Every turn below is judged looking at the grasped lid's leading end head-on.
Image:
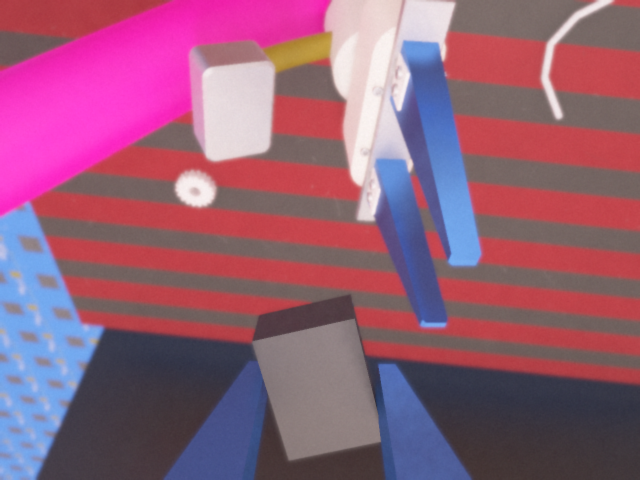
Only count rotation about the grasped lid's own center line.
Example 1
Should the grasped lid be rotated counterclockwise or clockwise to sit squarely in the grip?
counterclockwise

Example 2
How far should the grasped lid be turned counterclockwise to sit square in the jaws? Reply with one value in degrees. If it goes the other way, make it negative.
15
